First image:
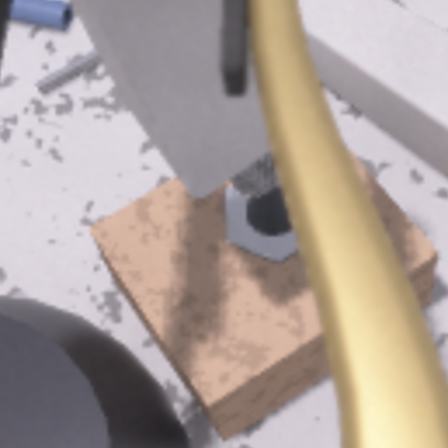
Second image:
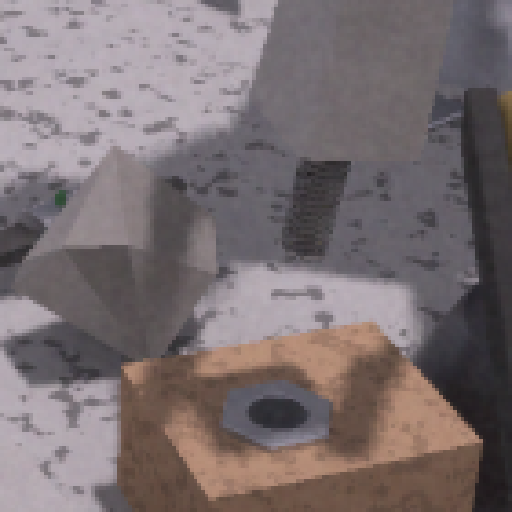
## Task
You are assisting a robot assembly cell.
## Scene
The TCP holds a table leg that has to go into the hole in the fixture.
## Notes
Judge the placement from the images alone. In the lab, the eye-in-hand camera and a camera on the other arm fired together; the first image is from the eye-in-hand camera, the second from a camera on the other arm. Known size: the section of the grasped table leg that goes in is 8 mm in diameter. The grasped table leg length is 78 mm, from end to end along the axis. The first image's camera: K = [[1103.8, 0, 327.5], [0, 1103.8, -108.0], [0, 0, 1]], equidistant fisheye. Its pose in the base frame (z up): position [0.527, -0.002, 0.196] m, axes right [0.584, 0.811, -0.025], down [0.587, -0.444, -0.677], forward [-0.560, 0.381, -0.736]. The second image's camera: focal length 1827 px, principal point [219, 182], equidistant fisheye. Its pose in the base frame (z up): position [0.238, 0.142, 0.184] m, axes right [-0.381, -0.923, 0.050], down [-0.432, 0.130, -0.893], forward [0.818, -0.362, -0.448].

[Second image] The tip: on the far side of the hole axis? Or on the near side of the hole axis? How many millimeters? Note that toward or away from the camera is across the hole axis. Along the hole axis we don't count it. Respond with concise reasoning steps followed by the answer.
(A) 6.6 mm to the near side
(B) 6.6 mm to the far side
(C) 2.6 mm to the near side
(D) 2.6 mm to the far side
The second image: tip at [302, 247], hole at [277, 411]
The first image: tip at [256, 173], hole at [273, 209]
Let g be the gap along the axis, d the offset away from the second image's camera, and s the offset to the right in the second image
s ≈ 1.7 mm
In the second image it looks 25.1 mm out along the axis: 0.83 g + 0.55 d = 25.1
In the first image it looks 5.7 mm out along the axis: 0.45 g - 0.9 d = 5.7
Solving: g = 25.9 mm, d = 6.6 mm
Final answer: B

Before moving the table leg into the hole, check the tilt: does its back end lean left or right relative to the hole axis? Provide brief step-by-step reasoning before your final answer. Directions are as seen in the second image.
Tip at [302, 247]
30 mm back along its center line: [348, 71]
If it were straight, that would be at [316, 66]
The difference has a component of 31.9 px right
At about 6.87 px/mm, that's 31.9 / 6.87 = 4.6 mm
Its back end leans asin(4.6 / 30) = 9° that way, so its tip points left
Final answer: Right
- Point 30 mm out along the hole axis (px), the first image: [260, 120]
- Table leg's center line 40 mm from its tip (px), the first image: [178, 24]
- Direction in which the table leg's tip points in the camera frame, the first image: [0.18, 0.65, 0.74]
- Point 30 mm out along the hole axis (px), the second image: [291, 243]
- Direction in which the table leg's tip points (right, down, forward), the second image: [-0.20, 0.87, 0.45]
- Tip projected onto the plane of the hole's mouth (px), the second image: [290, 389]
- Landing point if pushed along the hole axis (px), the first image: [268, 245]

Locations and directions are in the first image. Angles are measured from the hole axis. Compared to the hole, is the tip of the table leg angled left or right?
Right.

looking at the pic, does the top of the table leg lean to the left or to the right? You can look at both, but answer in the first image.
left
